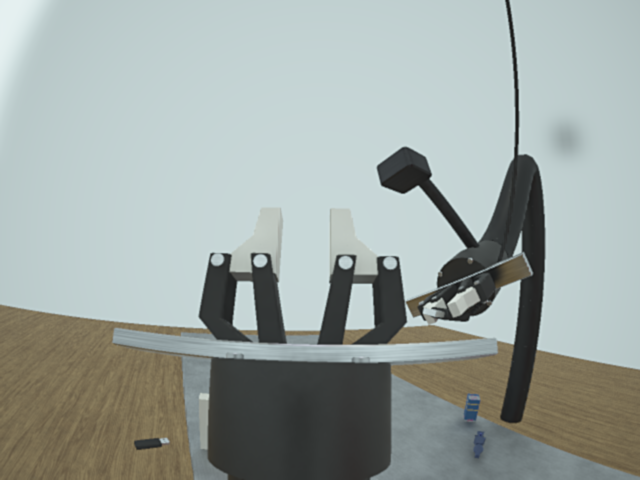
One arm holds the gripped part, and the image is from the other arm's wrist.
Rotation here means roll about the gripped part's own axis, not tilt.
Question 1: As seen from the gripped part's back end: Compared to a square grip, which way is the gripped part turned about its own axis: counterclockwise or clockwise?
Counterclockwise
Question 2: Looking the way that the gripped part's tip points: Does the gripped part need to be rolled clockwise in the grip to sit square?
Yes
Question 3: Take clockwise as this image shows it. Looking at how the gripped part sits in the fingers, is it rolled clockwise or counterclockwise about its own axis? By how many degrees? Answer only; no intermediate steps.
Clockwise, 26°
